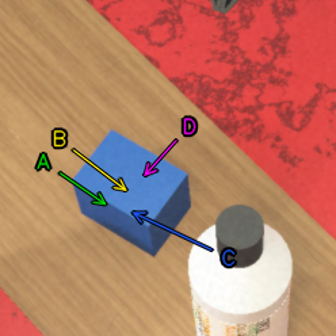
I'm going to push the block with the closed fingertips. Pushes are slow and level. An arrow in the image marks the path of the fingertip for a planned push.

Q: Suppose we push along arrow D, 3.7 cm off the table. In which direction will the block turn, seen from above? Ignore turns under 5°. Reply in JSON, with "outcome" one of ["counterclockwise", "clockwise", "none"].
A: {"outcome": "none"}
